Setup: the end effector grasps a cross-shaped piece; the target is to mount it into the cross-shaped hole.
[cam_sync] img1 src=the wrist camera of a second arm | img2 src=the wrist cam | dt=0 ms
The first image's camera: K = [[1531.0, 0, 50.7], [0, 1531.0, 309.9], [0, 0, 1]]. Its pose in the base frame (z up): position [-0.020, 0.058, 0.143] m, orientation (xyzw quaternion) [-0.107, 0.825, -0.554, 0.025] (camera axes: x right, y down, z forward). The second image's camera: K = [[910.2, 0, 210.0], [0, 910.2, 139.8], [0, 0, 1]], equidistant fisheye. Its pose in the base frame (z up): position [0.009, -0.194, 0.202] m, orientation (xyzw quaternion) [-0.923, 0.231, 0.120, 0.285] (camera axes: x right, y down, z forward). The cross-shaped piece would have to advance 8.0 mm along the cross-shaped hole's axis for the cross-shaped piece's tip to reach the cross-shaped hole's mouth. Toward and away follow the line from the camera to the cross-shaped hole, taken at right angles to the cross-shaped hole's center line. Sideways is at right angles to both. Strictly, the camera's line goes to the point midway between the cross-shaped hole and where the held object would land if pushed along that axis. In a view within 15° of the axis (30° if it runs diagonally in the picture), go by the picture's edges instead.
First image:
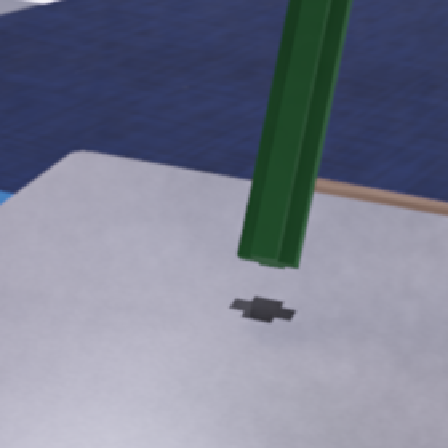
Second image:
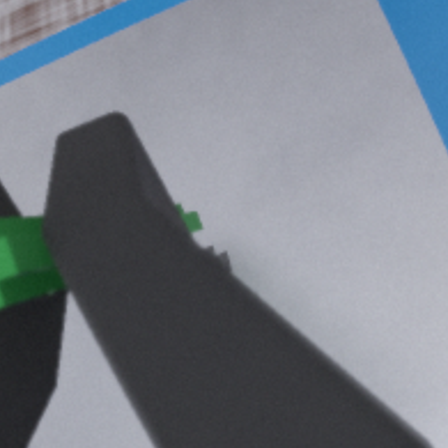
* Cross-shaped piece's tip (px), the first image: (267, 262)
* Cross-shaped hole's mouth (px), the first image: (262, 309)
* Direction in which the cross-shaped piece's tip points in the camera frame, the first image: [-0.21, 0.97, -0.08]
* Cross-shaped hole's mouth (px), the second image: (207, 269)
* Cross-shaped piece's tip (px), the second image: (179, 227)
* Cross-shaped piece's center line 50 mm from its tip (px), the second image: (78, 248)
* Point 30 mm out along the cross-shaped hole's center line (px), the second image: (130, 192)
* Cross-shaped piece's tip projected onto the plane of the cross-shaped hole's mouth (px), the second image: (198, 246)
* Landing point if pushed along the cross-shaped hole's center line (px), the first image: (258, 323)

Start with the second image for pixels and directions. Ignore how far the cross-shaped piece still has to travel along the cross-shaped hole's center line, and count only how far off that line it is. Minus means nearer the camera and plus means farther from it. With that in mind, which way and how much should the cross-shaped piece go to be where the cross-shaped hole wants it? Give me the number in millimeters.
-4 mm

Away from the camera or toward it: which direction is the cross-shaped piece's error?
Away from the camera.

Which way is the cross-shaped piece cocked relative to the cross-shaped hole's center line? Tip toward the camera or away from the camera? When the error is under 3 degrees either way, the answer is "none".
Away

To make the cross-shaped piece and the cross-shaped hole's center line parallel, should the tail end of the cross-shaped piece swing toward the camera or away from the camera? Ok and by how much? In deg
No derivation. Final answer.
Away, 26.0 degrees

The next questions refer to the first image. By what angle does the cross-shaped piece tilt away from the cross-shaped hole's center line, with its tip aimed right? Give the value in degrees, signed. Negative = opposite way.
-3.4

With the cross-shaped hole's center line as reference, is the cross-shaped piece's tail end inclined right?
Yes

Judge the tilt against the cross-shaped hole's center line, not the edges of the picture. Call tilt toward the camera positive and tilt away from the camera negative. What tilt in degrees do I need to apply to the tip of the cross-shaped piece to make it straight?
-27.9°
